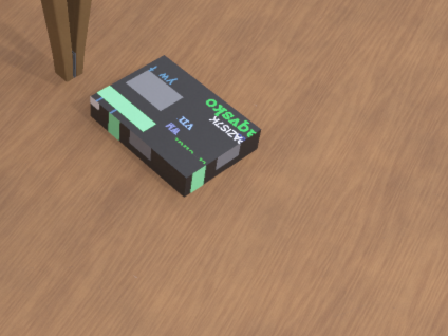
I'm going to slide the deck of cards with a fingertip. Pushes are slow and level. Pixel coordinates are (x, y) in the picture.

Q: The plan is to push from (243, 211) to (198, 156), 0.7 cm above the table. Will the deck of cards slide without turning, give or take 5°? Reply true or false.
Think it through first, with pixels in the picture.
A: In the picture, it goes mostly up.
The center of mass is at (173, 122).
The push's line passes through the center of mass.
Pushing up, through the center of mass, slides it with almost no turn.
Answer: true
